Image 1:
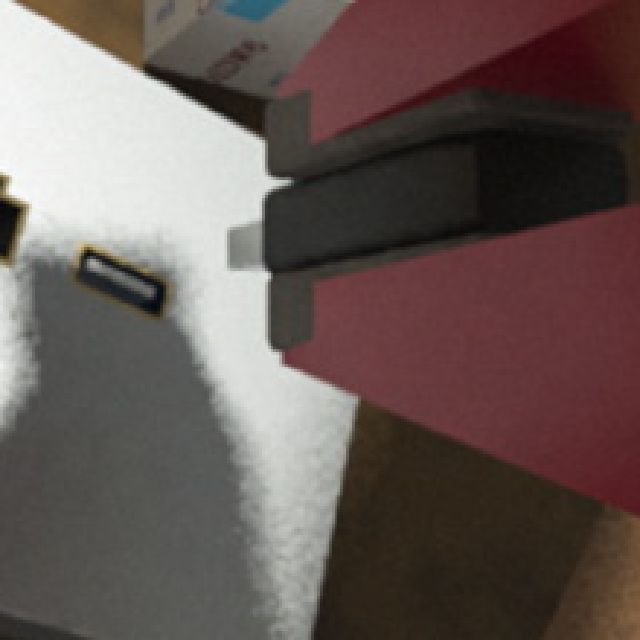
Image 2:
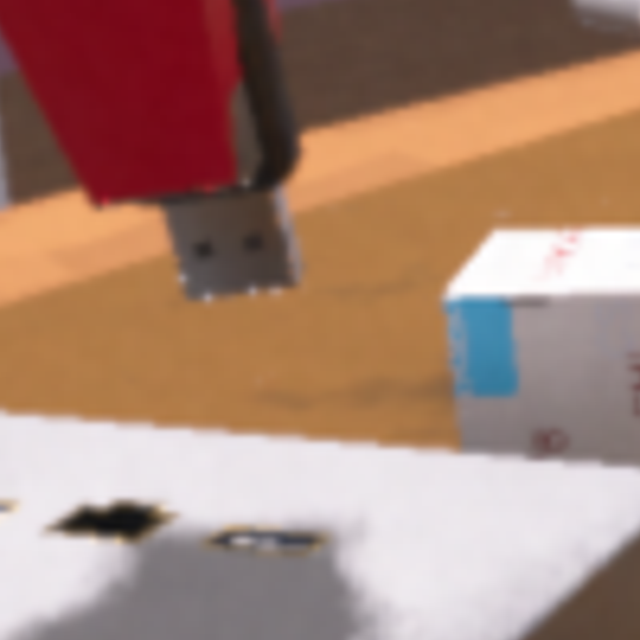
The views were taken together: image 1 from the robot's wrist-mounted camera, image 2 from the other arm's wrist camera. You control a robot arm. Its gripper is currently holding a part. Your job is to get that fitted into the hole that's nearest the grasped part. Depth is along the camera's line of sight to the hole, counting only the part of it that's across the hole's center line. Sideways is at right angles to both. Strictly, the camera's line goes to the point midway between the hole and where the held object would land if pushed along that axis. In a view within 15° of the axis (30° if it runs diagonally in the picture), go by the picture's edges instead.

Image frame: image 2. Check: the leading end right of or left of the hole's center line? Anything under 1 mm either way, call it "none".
Right
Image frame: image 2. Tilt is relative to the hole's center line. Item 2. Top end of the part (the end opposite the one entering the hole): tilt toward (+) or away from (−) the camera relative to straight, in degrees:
8°
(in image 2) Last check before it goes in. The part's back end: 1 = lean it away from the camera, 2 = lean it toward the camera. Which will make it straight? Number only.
1
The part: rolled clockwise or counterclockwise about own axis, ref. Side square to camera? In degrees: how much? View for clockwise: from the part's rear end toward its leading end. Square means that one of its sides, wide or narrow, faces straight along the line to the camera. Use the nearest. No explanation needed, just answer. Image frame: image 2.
Clockwise, 17°
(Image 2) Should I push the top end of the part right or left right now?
Right
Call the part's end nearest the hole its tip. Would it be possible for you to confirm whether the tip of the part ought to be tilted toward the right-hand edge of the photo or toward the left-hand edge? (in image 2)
It ought to be tilted toward the left-hand edge.
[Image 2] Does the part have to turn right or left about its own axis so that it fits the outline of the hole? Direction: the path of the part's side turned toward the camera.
Left
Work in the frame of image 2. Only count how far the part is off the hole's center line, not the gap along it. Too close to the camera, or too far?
Too close.
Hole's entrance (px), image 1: (122, 282)
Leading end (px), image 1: (275, 252)
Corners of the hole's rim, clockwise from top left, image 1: (84, 245), (168, 285), (160, 319), (73, 280)
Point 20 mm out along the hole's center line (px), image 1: (202, 238)
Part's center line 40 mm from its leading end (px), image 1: (514, 196)
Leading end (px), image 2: (245, 286)
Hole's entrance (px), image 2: (265, 540)
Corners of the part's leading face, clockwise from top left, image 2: (194, 284), (304, 268), (297, 288), (186, 303)
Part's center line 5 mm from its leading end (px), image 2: (234, 242)
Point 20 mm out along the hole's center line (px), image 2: (240, 366)
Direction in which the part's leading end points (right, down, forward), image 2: [0.18, 0.86, 0.48]
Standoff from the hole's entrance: 30.1 mm
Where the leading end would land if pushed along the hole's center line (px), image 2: (282, 554)
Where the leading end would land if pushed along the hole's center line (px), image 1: (145, 316)
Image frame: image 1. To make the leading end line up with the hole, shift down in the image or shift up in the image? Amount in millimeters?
Up, 5.1 mm
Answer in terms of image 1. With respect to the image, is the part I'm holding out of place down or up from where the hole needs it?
down
